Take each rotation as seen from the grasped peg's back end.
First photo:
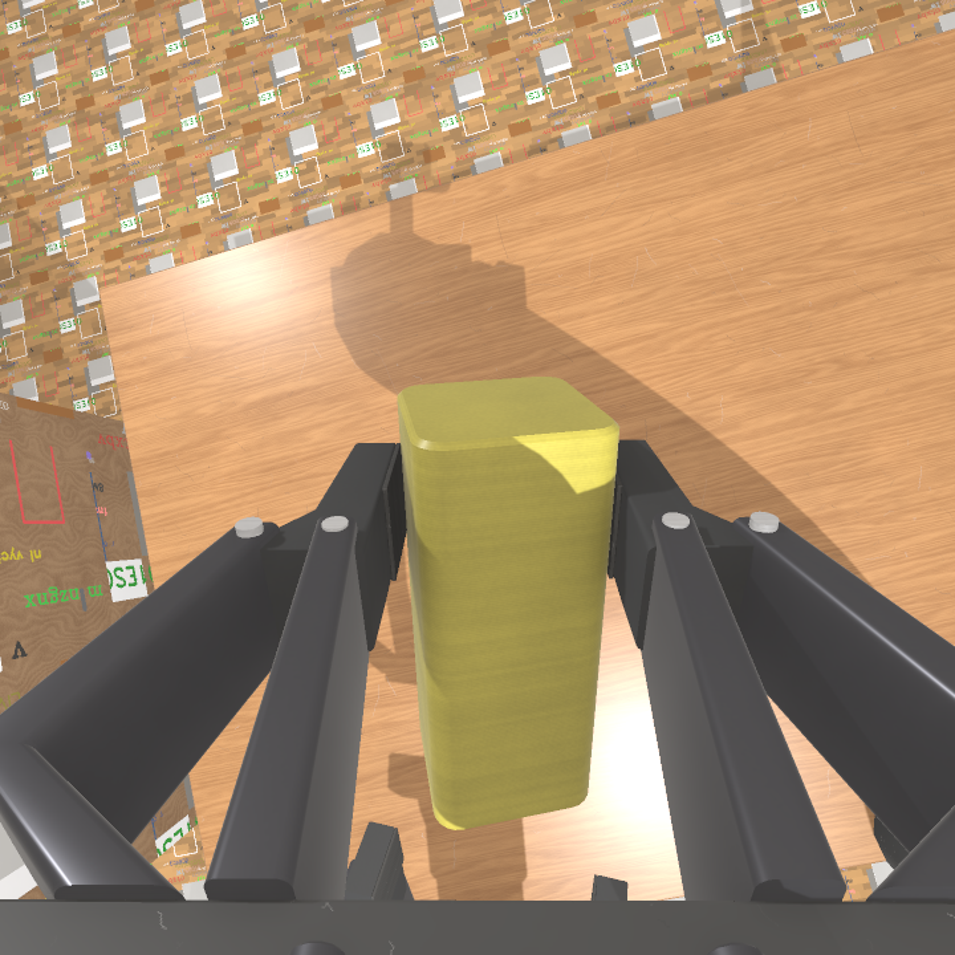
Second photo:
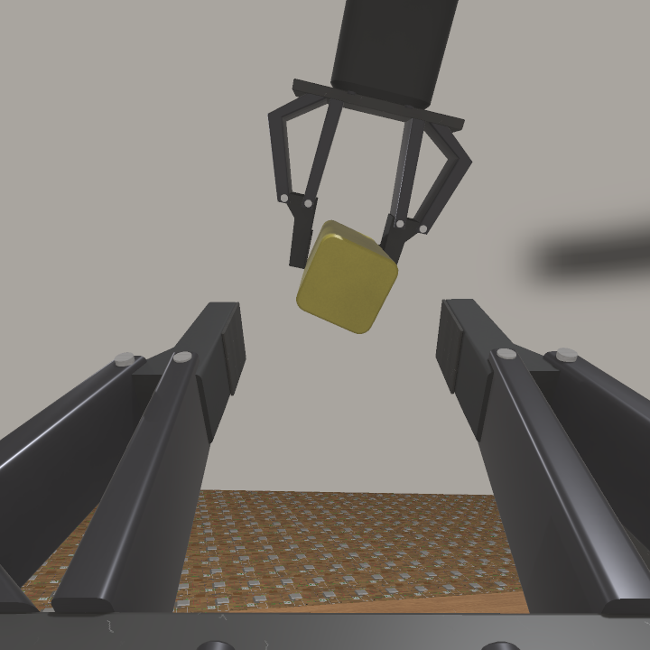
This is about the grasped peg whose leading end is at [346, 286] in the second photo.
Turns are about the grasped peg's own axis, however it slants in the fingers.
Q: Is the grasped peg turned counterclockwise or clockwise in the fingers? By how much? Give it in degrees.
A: Counterclockwise, 13°
